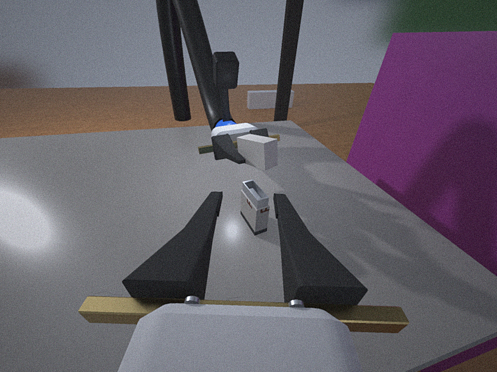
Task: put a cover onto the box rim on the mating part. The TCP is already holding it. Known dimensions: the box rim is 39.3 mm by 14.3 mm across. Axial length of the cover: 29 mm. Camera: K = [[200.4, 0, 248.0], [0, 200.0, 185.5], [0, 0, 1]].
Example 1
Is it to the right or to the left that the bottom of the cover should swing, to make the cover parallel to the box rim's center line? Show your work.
Bottom at (257, 163)
20 mm back along its center line: (256, 146)
If it were straight, that would be at (258, 147)
The difference has a component of 2.3 px to the left
At about 0.92 px/mm, that's 2.3 / 0.92 = 2.5 mm
Its back end leans asin(2.5 / 20) = 7° that way, so its bottom points to the right
Answer: left
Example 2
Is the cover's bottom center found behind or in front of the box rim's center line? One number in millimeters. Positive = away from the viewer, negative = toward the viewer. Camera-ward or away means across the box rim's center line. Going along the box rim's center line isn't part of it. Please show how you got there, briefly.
Bottom at (257, 163), box rim at (255, 189)
Gap along the axis ≈ 27.9 mm
Pushed straight on, it lands at (256, 183)
Its miss has a component of 5.9 px away from the viewer
Scale that way ≈ 0.49 px/mm
Offset = 5.9 / 0.49 = 12.0 mm
Answer: 12.0
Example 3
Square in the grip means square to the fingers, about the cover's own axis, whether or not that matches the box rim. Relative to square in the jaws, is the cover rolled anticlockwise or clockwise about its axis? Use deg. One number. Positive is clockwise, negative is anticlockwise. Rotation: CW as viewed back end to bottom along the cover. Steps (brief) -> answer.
Across its bottom, its midline runs from (251, 166) to (263, 161)
Square in the fingers, that would run from (249, 165) to (265, 162)
So it's rolled about 23° anticlockwise
Answer: -23
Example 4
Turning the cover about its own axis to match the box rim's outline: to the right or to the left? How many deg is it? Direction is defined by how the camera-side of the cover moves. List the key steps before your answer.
Across its bottom, its midline runs from (251, 166) to (263, 161)
Matched to the box rim, that would run from (250, 165) to (265, 161)
So it's rolled about 14° to the right
Answer: left, 14 degrees
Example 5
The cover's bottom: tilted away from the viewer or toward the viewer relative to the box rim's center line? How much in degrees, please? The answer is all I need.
toward, 9 degrees
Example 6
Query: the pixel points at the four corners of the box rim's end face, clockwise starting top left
(242, 181), (252, 179), (269, 197), (257, 200)
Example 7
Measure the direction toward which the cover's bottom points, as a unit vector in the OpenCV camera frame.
[0.08, 0.89, 0.45]
